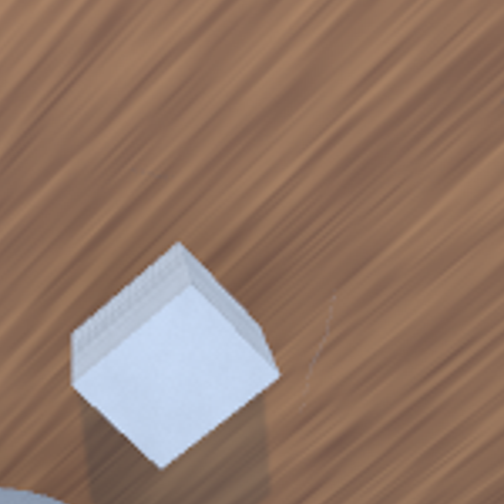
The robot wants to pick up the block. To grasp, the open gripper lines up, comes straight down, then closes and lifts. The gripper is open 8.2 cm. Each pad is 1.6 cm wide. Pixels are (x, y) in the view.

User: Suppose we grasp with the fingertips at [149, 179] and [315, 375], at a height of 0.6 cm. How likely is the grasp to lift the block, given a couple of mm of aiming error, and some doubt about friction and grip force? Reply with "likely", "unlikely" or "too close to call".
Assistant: too close to call
